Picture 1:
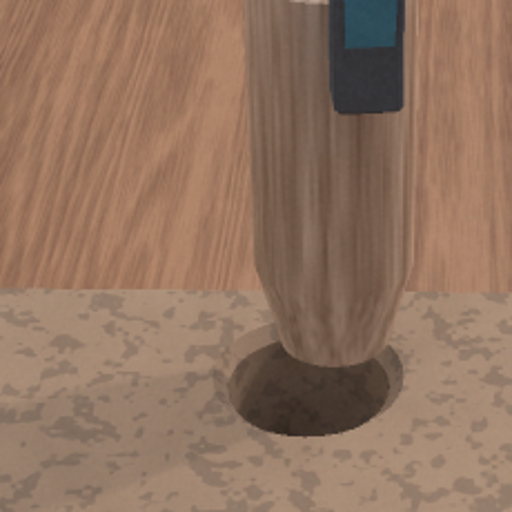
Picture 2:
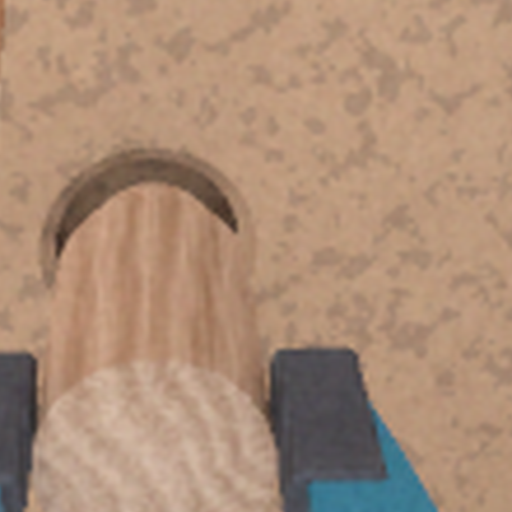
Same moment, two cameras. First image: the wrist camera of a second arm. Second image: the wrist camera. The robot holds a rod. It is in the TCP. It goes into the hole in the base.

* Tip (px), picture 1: (334, 336)
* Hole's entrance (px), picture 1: (308, 374)
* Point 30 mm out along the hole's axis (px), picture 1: (304, 188)
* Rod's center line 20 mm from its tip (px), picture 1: (333, 206)
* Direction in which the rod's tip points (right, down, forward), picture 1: [0.00, 0.86, 0.51]
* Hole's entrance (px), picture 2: (149, 251)
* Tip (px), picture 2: (153, 242)
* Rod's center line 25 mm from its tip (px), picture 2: (153, 335)
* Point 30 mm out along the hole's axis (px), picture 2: (168, 362)
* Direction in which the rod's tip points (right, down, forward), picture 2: [0.06, -0.26, 0.96]
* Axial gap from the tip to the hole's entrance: 6.3 mm
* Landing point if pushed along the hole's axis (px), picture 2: (149, 222)
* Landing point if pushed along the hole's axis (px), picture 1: (335, 373)

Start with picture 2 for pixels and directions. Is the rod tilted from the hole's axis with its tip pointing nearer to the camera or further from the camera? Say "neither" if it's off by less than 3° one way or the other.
neither

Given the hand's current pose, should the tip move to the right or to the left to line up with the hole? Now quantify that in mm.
0.6 mm left

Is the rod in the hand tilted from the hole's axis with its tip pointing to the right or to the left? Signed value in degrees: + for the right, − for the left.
4

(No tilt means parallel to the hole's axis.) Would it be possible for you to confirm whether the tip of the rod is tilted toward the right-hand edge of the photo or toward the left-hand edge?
It is tilted toward the right-hand edge.
